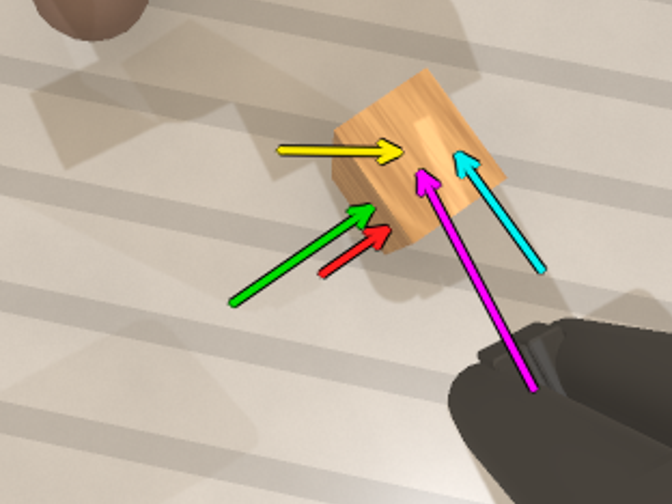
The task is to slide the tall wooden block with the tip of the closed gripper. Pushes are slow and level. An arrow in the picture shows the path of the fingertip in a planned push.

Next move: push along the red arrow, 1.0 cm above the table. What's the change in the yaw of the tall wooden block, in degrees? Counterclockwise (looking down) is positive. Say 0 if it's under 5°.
44

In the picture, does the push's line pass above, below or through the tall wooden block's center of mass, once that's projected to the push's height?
Below it

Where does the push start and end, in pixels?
From (322, 273) to (386, 229)
